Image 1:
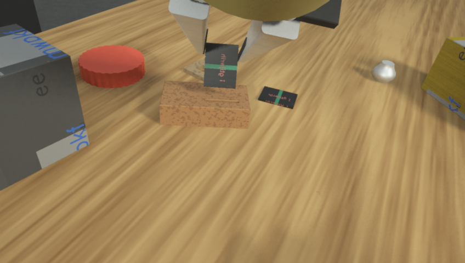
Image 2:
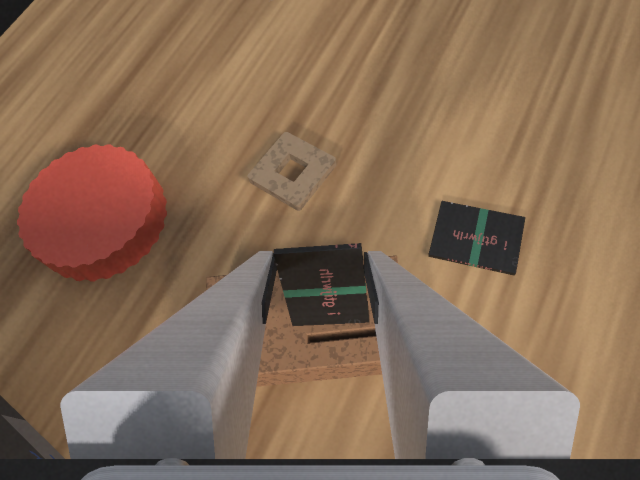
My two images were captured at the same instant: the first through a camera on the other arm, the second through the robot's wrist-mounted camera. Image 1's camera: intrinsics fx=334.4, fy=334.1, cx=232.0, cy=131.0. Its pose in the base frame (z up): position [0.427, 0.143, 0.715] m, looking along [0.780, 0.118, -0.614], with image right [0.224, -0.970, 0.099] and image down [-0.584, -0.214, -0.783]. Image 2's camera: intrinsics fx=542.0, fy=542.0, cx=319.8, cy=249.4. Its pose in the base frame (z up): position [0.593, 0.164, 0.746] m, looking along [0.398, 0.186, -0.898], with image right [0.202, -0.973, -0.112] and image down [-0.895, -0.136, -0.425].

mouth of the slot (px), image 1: (222, 101)
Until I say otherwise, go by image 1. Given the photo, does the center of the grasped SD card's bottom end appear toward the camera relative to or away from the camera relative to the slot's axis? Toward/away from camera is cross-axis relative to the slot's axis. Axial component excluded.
away
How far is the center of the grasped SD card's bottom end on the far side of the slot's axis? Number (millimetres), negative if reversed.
0.9
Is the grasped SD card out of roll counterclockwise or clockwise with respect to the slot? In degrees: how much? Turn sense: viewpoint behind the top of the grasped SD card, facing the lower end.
clockwise, 4 degrees
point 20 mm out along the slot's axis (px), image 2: (339, 315)
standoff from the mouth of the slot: 11.2 mm
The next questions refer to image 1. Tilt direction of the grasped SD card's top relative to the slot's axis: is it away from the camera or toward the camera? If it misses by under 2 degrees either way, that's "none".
away
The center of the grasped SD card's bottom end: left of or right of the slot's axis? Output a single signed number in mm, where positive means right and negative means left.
-3.4
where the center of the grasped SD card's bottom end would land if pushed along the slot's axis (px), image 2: (334, 332)
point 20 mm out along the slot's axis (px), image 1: (225, 78)
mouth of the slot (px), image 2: (344, 334)
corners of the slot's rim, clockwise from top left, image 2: (307, 334), (381, 326), (382, 334), (307, 342)
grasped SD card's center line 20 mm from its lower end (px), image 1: (221, 60)
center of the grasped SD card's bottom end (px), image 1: (219, 87)
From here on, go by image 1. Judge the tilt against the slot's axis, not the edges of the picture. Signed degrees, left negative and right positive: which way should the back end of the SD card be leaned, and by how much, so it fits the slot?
+2°
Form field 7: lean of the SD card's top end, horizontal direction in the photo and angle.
Left, 2°
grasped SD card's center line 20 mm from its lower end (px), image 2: (322, 278)
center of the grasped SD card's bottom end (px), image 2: (330, 322)
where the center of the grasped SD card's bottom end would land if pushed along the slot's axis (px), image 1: (218, 99)
